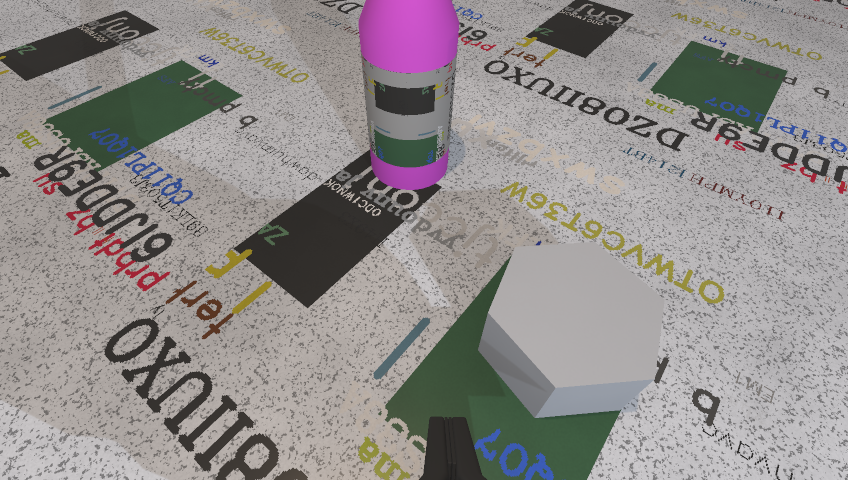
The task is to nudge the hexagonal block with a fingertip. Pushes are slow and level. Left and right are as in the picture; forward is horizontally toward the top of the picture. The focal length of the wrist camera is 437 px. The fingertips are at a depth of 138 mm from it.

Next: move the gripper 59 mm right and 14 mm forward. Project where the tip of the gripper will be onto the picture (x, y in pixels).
(618, 396)

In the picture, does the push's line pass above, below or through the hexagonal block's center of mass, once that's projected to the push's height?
Below it

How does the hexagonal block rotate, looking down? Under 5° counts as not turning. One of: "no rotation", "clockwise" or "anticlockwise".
anticlockwise

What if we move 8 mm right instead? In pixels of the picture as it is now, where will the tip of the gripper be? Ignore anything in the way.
(472, 439)

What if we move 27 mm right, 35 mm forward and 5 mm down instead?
(514, 346)

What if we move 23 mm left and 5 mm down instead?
(374, 444)

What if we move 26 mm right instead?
(528, 441)
